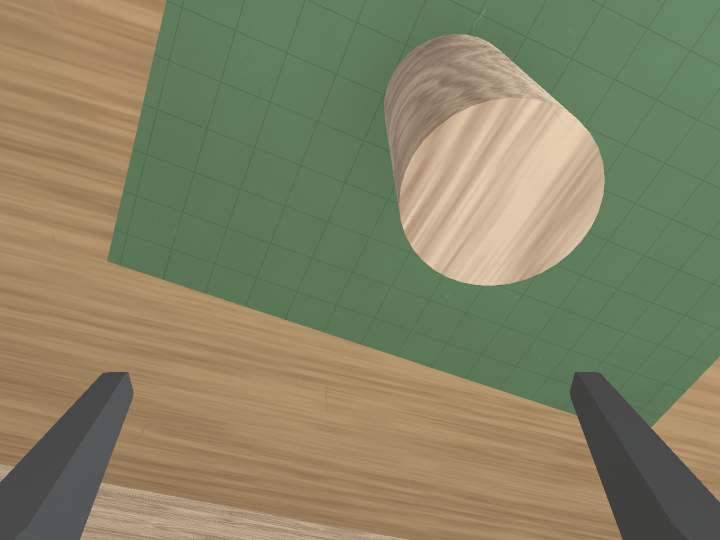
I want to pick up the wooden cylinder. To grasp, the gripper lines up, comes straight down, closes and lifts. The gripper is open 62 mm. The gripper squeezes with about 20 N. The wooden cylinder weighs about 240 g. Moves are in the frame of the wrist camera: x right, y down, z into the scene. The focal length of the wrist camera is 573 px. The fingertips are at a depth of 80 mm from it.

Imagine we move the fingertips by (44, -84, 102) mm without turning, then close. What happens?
The fingers miss it, and close on air.

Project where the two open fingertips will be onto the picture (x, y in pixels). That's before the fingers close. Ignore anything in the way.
(396, 55) and (591, 56)
